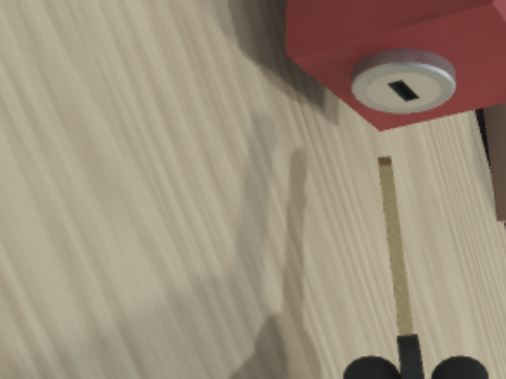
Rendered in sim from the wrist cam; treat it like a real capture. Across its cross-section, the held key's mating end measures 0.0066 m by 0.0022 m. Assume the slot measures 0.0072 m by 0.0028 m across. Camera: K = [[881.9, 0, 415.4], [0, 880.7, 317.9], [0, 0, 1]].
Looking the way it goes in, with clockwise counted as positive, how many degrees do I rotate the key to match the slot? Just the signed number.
-25.9
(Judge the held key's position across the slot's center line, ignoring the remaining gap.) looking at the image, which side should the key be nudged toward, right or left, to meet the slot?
right
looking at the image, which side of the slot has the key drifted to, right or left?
left
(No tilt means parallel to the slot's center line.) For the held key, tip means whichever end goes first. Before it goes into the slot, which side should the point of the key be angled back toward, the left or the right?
It should be angled back toward the right.
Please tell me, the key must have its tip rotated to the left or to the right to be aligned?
To the right.
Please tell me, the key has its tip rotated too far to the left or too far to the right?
Too far to the left.
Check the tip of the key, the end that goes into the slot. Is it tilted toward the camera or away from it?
Away from it
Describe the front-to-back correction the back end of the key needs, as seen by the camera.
Leaning away from the camera
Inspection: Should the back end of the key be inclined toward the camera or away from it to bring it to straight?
The back end should be inclined 6.0° away from the camera.
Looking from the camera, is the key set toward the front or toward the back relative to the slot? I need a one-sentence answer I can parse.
It is set toward the back.
